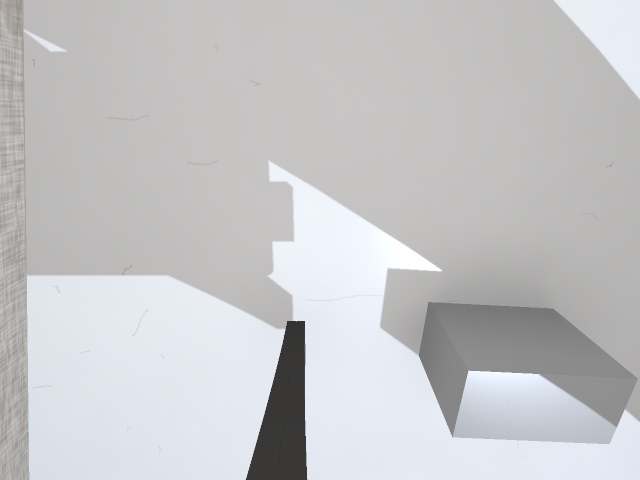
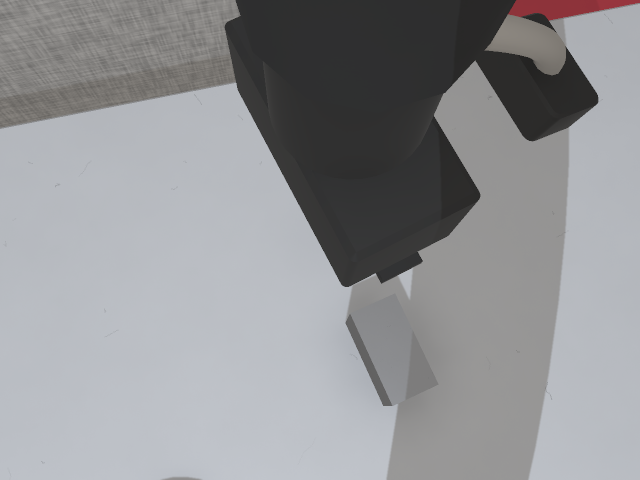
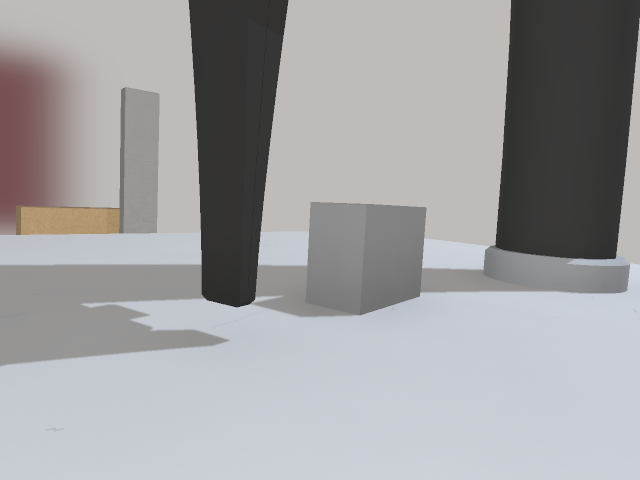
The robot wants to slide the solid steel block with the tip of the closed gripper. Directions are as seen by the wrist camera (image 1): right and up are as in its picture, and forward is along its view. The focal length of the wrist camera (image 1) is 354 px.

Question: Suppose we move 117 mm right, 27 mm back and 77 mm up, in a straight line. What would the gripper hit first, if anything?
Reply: Nothing
